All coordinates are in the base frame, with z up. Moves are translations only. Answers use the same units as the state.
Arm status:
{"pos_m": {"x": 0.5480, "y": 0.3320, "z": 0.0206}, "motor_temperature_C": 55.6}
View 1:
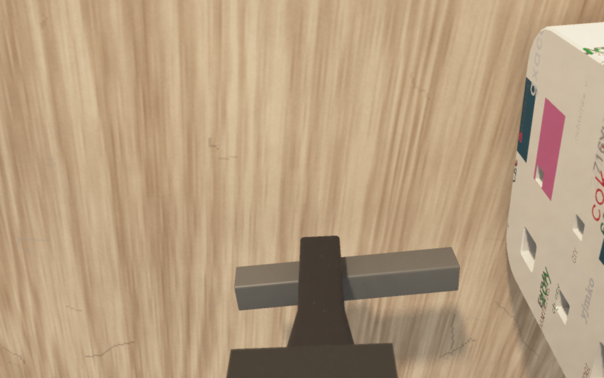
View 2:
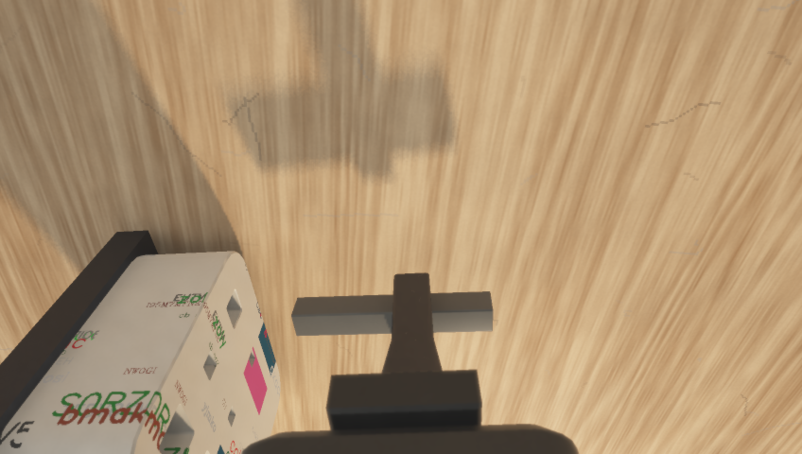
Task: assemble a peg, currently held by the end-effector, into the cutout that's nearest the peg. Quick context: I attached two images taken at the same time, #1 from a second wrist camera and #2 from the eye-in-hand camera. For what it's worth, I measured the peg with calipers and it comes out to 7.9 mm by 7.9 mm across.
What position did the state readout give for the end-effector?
{"x": 0.5480, "y": 0.3320, "z": 0.0206}
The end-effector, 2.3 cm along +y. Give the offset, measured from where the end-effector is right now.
{"x": 0.0000, "y": 0.0230, "z": 0.0000}
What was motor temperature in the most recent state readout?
55.6 C
